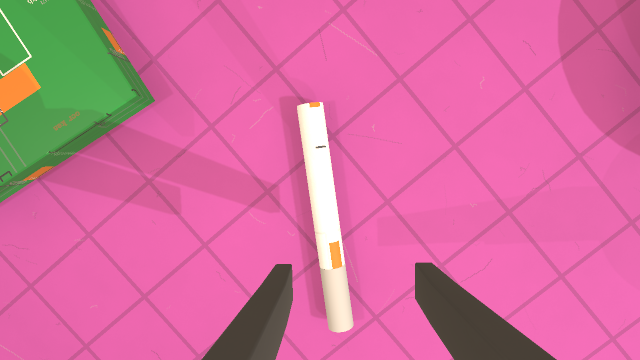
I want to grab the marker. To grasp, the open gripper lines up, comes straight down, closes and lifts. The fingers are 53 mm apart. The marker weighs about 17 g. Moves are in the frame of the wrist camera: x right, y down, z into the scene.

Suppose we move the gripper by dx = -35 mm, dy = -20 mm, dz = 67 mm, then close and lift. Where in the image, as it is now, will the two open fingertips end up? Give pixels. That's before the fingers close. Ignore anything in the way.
(245, 219) and (329, 218)

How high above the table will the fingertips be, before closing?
5 mm

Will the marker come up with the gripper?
No

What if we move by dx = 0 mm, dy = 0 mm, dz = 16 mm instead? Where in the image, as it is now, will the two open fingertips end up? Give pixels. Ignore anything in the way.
(295, 272) and (405, 271)

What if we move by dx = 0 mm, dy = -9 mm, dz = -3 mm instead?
(292, 263) and (417, 261)
